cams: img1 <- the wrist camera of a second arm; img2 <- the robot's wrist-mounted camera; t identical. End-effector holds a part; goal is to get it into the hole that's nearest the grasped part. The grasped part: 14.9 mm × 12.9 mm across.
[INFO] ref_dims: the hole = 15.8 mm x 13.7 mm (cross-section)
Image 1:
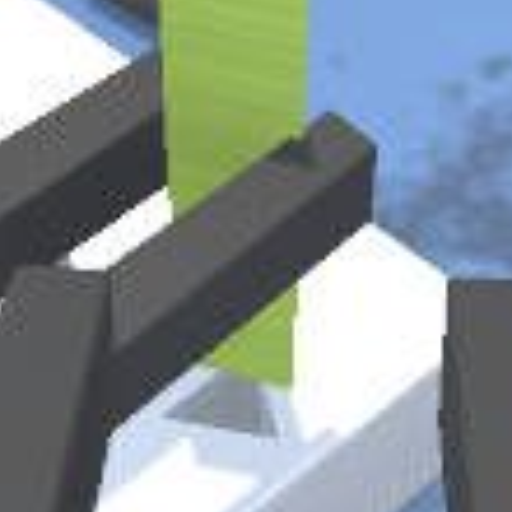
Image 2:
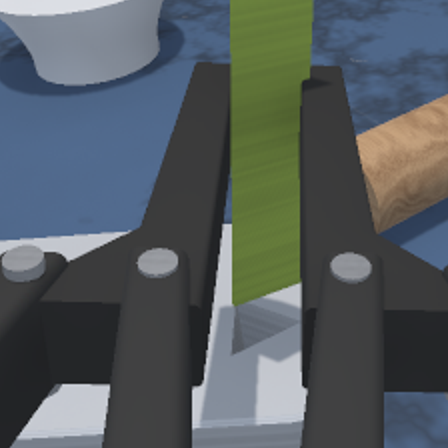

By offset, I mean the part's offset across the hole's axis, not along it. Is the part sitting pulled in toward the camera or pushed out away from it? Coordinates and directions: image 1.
Pushed out away from the camera, 0.8 mm.
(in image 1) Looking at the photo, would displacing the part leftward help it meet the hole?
Yes
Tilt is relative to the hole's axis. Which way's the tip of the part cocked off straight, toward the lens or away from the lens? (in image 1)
Away
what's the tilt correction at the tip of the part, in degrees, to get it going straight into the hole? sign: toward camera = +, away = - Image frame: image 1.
+6°
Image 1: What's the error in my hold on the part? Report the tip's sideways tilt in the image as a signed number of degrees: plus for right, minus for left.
-4°
